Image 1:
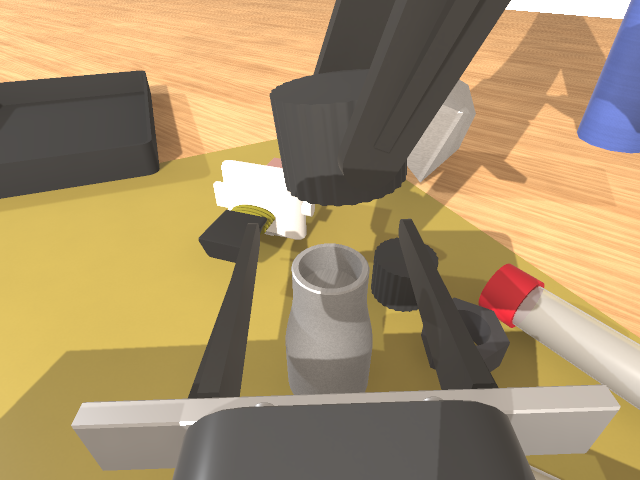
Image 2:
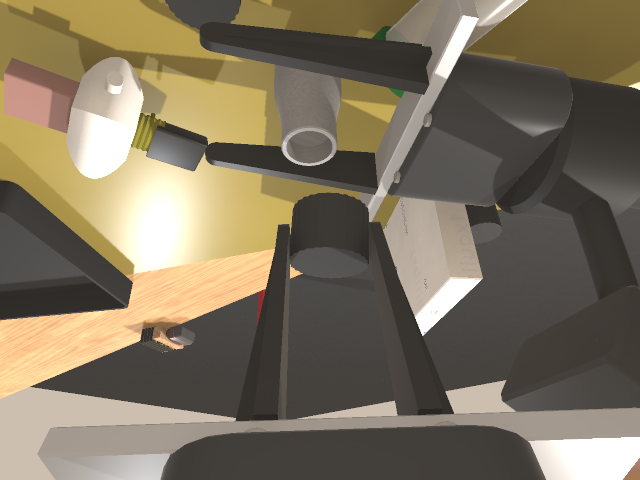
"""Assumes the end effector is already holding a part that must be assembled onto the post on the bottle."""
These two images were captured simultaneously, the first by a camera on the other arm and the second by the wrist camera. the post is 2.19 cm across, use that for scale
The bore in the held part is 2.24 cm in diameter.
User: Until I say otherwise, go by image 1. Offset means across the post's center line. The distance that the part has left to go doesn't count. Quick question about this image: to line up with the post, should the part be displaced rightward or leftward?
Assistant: It should be displaced leftward.
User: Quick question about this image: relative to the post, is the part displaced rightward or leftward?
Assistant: It's displaced rightward.
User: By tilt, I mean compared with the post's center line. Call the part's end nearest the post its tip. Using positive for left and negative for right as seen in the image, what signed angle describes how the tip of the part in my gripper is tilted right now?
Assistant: -7°
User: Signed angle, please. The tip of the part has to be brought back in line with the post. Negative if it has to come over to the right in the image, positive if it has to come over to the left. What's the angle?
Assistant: 7°
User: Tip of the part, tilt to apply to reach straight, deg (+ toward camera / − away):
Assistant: -3°
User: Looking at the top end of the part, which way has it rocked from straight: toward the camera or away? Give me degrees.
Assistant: Away from the camera, 3°
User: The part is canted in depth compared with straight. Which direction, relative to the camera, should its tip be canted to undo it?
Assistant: Away from the camera
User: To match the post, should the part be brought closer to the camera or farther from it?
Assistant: Farther
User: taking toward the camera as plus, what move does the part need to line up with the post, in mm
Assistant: -6.2 mm
